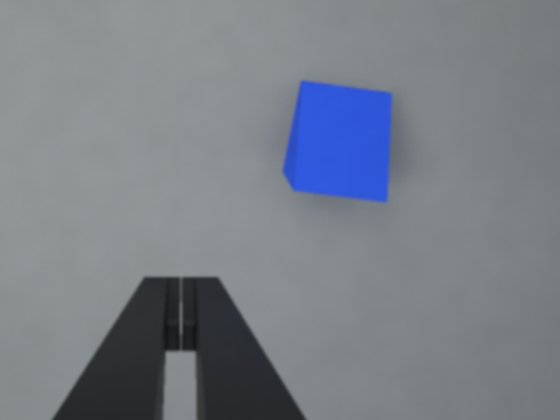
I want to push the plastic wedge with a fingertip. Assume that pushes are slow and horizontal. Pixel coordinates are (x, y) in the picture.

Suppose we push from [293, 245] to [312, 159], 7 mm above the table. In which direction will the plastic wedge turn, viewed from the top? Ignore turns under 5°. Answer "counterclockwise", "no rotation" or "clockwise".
clockwise
